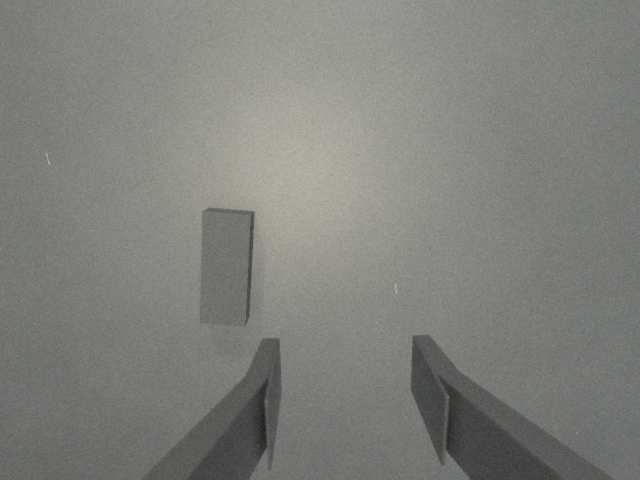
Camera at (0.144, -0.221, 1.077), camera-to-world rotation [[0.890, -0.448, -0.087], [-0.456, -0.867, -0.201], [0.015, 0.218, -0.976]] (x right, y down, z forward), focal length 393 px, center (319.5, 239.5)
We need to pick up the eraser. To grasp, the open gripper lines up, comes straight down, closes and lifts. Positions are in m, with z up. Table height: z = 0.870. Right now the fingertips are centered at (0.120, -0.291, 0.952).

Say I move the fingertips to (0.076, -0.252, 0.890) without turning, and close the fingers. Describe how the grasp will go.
The fingers miss it, and close on air.
